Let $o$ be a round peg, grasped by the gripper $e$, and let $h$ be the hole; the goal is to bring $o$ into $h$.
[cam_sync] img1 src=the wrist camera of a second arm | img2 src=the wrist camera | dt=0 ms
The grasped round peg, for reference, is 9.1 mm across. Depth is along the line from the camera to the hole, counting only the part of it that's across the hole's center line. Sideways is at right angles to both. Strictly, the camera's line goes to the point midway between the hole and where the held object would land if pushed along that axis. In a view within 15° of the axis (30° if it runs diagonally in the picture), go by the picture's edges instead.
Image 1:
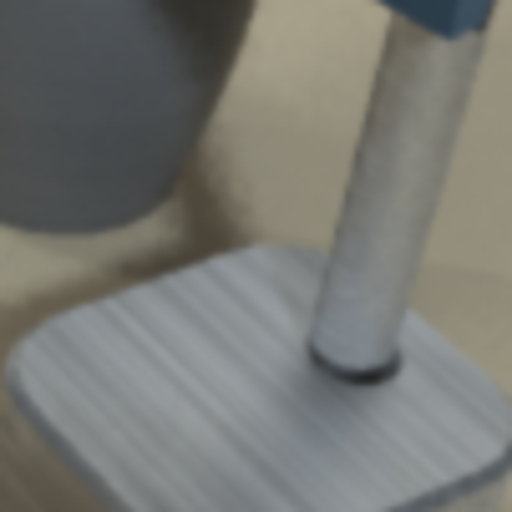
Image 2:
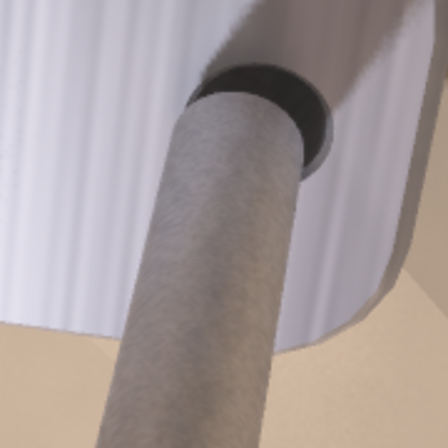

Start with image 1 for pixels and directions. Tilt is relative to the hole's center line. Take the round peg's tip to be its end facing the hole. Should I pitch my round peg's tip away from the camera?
No.
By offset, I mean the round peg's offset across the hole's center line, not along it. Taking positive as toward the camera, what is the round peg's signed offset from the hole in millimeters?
+1.1 mm
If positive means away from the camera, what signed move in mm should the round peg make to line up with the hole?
+1.1 mm
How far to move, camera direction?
1.1 mm away from the camera.
